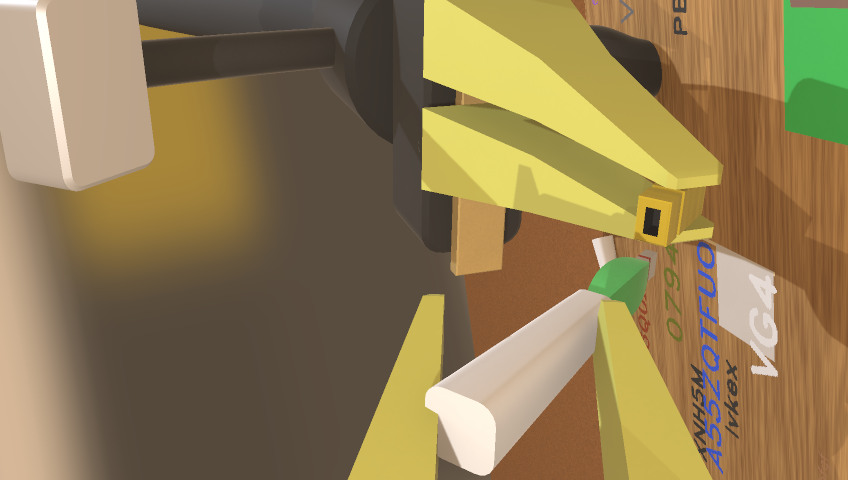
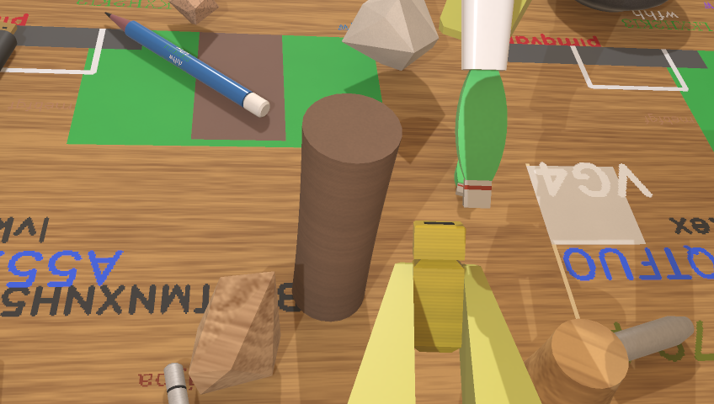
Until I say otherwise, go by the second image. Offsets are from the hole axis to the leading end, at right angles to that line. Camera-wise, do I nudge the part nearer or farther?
nearer
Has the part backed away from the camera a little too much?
Yes
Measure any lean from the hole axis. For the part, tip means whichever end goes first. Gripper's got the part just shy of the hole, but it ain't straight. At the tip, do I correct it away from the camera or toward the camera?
Toward
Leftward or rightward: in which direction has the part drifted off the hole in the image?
Rightward
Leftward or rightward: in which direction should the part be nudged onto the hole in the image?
Leftward
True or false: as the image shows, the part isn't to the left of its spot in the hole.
True
